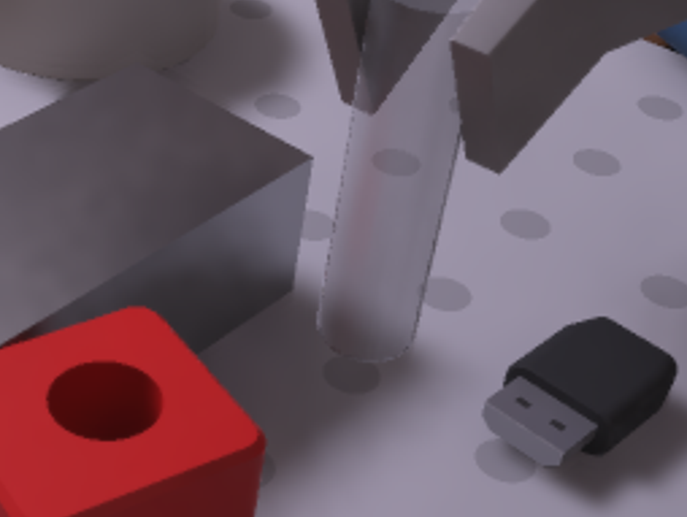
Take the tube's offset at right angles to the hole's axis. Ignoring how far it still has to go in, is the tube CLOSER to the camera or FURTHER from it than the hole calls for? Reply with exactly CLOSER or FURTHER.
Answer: FURTHER

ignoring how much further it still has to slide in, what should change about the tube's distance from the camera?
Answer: make it closer

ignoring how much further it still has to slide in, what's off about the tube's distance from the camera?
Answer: it's too far

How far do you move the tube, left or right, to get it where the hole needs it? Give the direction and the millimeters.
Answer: 30.4 mm left

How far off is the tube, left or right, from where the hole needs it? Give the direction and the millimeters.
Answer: 30.4 mm right

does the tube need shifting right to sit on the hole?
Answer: no
